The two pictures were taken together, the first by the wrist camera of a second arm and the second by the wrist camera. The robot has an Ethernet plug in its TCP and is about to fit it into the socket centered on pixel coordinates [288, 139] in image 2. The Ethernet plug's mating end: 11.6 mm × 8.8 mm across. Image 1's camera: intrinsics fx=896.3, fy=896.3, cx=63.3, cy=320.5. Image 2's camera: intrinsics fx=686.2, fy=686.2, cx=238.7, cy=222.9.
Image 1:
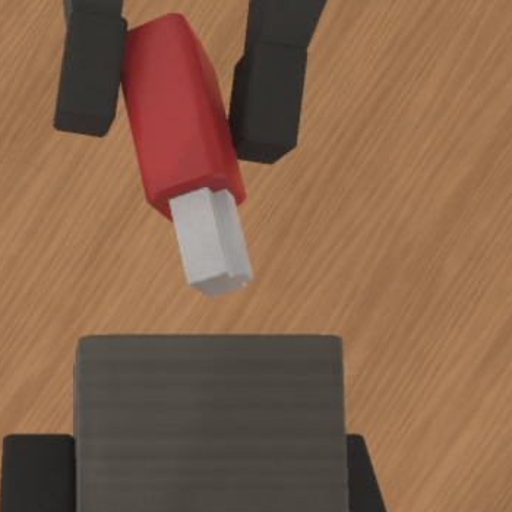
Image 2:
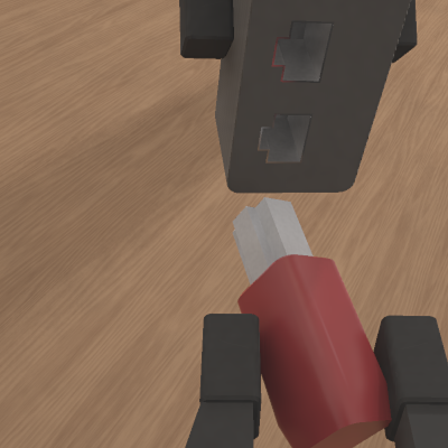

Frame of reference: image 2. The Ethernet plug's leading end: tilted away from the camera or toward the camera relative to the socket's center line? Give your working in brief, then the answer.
If it were straight, the Ethernet plug would be seen about 46° from end-on
It's seen about 58° from end-on
Its tail end leans 58 - 46 = 12° away from the camera, so its leading end points toward the camera
Answer: Toward
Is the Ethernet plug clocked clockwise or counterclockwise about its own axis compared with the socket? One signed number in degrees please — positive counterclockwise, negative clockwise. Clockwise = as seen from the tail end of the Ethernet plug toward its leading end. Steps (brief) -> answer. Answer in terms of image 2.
Across its leading end, its midline runs from (245,233) to (277,198)
Matched to the socket, that would run from (256,233) to (266,198)
So it's rolled about 25° clockwise
Answer: -25
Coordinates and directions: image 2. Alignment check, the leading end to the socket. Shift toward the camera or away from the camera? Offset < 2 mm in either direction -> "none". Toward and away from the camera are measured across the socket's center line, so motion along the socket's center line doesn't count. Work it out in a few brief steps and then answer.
Image 2: leading end at (260,216), socket at (288,139)
Image 1: leading end at (217,286), socket at (187,361)
Let g be the gap along the axis, d the offset away from image 2's camera, and s the offset to the right in image 2
s ≈ -9.2 mm
In image 2 it looks 13.1 mm out along the axis: 0.65 g + 0.76 d + 0.04 s = 13.1
In image 1 it looks 12.1 mm out along the axis: 1.0 g - 0.06 d + 0.03 s = 12.1
Solving: g = 12.8 mm, d = 6.8 mm
Answer: Toward
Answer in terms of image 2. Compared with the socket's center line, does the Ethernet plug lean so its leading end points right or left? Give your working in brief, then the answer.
Leading end at (260,216)
30 mm back along its center line: (312,352)
If it were straight, that would be at (288,342)
The difference has a component of 20.0 px right
At about 5.82 px/mm, that's 20.0 / 5.82 = 3.4 mm
Its tail end leans asin(3.4 / 30) = 7° that way, so its leading end points left
Answer: Left
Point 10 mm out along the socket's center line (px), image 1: (186,295)
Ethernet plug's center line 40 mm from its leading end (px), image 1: (167,71)
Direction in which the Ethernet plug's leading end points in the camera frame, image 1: [0.17, 0.95, -0.26]
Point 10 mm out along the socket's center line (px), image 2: (297,171)
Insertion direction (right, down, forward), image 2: [-0.13, -0.71, 0.69]
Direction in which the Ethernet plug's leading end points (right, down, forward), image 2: [-0.28, -0.80, 0.53]
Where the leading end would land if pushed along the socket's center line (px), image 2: (251,173)
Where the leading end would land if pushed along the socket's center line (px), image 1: (219,364)
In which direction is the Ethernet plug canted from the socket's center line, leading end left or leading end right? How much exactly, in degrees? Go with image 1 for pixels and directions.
Right, 11°
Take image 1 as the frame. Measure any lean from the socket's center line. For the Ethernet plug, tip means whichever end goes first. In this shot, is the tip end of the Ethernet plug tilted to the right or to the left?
It's tilted to the right.
